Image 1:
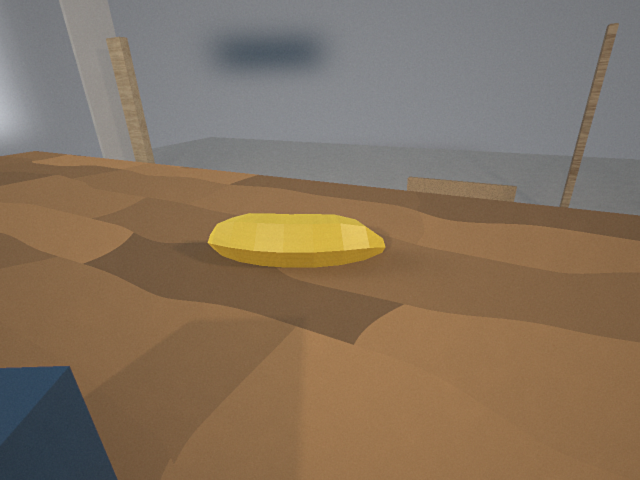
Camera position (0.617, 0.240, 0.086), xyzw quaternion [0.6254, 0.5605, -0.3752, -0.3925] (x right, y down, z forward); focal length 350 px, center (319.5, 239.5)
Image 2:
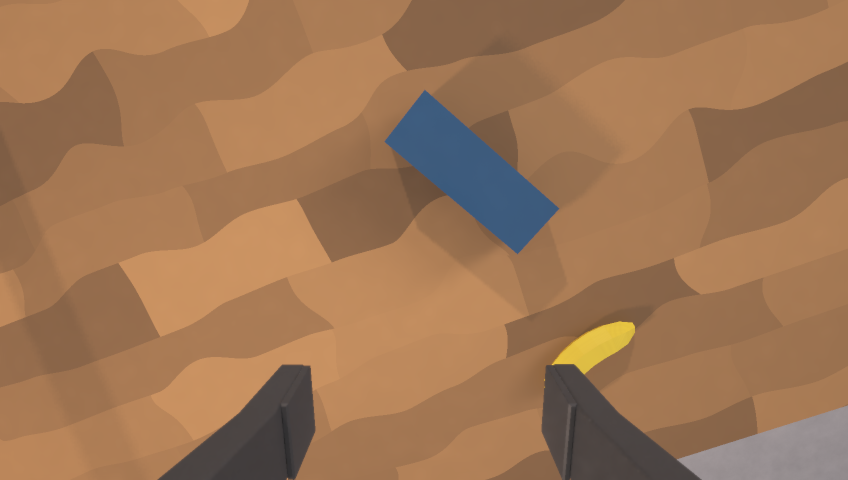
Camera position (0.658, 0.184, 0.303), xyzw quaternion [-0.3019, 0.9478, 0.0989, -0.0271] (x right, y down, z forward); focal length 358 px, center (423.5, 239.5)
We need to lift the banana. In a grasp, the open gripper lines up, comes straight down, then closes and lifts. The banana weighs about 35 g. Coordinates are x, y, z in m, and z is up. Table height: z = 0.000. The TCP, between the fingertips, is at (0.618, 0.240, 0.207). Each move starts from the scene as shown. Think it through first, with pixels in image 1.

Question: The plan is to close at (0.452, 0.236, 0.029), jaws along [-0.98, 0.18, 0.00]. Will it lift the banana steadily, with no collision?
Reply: Open fingertips: (269, 238) and (296, 190)
Their height above the table: 0.029 m
Way in: clear.
Between the pads: nothing. They close 0.005 m short of it.
Answer: No

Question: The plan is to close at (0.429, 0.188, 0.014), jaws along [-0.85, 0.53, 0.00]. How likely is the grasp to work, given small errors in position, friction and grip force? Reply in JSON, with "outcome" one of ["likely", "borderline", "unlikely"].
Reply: Open fingertips: (149, 252) and (240, 208)
Their height above the table: 0.014 m
Way in: clear.
The fingers overlap it by 0.002 m from their tips.
They meet a corner or a slope.
That's too steep for friction to hold.
Answer: {"outcome": "unlikely"}
